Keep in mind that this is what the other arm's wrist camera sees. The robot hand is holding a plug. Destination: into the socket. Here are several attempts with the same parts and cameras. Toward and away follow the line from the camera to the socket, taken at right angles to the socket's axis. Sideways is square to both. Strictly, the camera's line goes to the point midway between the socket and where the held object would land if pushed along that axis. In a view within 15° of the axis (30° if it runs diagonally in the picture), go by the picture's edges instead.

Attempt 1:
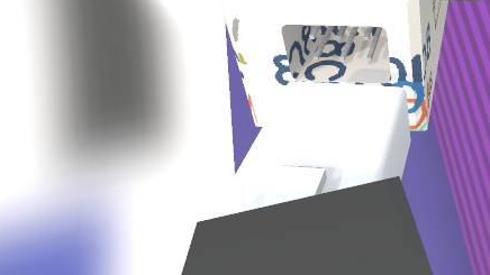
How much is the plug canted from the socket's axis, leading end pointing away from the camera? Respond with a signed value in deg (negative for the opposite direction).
-2
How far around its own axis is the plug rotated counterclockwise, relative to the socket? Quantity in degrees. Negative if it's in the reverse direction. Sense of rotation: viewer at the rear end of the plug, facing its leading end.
0

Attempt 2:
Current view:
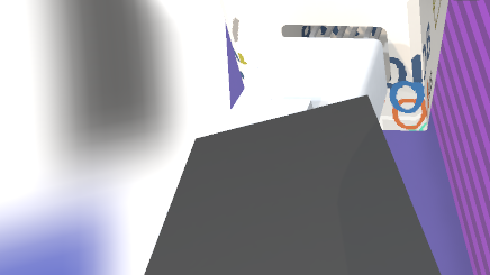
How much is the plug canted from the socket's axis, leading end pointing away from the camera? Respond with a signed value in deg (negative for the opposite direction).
0
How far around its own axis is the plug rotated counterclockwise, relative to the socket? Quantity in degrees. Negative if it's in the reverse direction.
0
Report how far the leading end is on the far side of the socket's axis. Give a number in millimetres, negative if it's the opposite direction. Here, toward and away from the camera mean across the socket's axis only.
-0.1

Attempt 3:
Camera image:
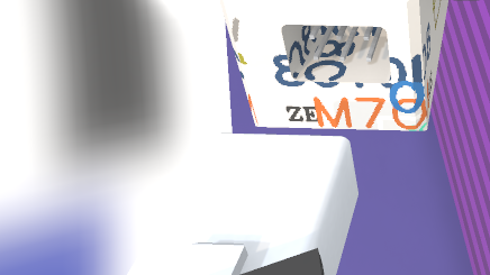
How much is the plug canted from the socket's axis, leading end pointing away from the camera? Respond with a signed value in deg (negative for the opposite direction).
0
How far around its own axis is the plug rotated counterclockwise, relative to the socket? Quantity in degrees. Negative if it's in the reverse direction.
0
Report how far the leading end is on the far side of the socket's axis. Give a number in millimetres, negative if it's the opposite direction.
0.0

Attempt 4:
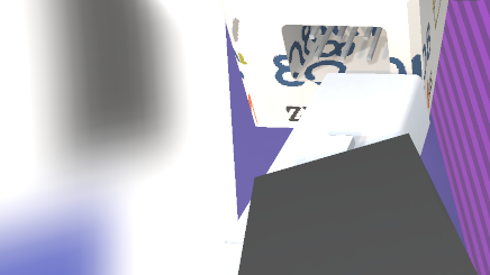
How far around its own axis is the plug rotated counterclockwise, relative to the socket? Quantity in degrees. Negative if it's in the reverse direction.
+5
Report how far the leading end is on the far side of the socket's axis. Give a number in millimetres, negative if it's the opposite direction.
+5.2

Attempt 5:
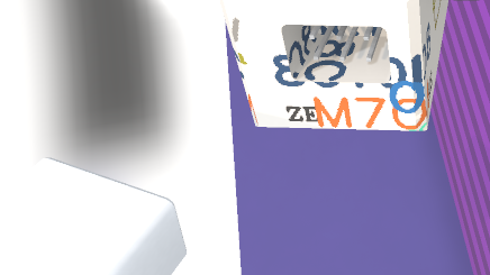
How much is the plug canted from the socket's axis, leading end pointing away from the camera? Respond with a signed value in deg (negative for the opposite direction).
-7
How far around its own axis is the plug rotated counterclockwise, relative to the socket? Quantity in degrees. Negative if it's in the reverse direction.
-9

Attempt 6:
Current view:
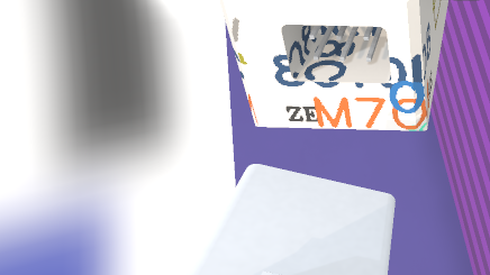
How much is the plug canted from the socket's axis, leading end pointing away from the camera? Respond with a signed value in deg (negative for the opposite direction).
+18
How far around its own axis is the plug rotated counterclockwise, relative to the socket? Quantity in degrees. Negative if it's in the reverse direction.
-19
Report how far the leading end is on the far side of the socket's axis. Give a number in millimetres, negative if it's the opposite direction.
-2.3

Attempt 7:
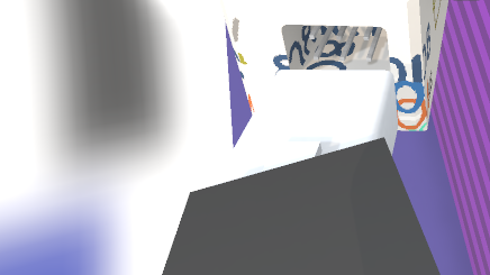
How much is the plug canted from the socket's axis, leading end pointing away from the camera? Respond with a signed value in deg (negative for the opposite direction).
+2
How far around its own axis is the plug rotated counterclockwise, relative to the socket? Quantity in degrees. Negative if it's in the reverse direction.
0

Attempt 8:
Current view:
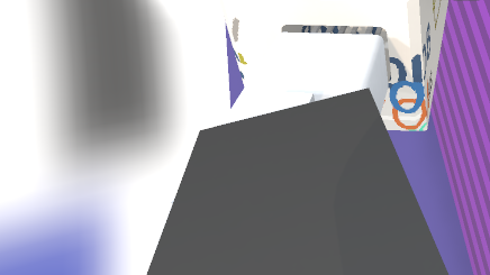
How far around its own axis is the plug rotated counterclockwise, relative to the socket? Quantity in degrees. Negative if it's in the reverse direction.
0
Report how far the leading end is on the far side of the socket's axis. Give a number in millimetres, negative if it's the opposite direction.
0.0
